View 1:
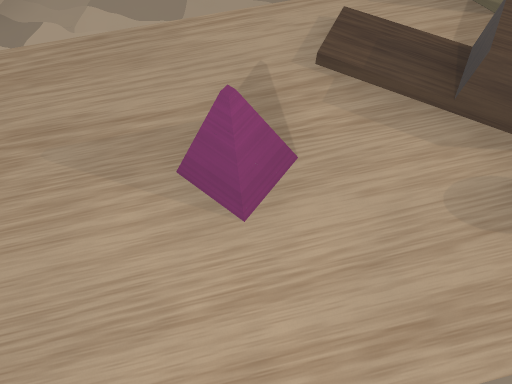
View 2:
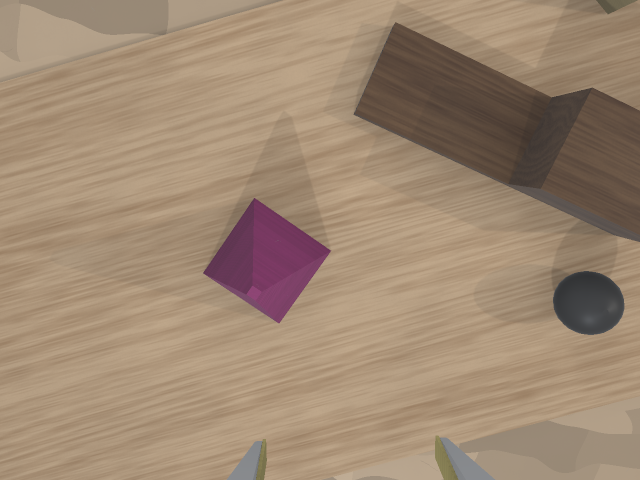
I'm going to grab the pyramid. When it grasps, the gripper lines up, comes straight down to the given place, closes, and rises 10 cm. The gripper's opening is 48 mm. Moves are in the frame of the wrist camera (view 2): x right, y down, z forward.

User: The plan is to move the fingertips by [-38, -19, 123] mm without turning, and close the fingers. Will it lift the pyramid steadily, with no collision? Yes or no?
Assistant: No

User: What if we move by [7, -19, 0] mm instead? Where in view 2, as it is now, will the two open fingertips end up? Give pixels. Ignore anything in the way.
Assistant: [292, 382] and [460, 379]

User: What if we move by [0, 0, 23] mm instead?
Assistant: [273, 420] and [419, 417]

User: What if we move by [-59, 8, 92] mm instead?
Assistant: [159, 386] and [262, 384]

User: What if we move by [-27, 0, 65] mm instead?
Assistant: [218, 384] and [334, 382]

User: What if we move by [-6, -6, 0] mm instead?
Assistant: [246, 428] and [414, 425]

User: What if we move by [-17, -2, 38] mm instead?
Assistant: [229, 399] and [363, 396]

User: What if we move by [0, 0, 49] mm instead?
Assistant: [280, 396] and [405, 394]
